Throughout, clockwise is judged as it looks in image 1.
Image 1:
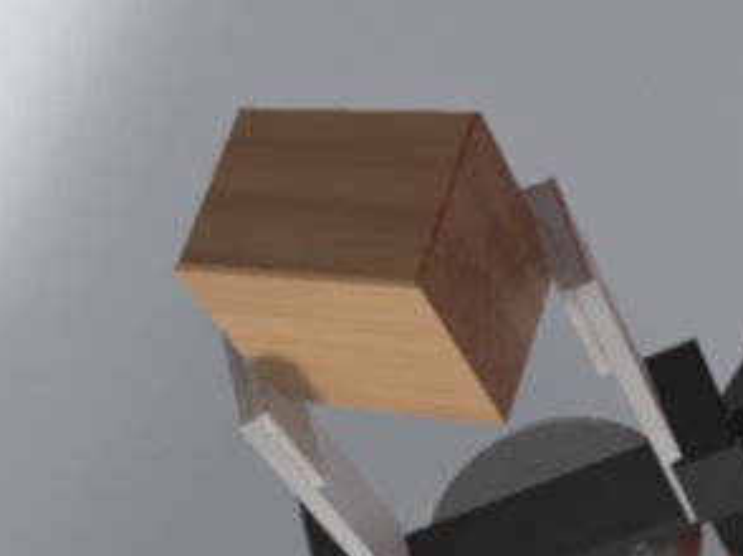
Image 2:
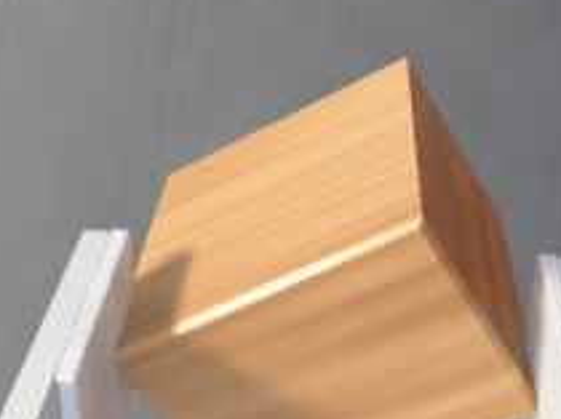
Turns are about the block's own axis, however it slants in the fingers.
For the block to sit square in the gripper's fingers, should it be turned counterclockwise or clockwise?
Counterclockwise
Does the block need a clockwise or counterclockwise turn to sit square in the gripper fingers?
Counterclockwise
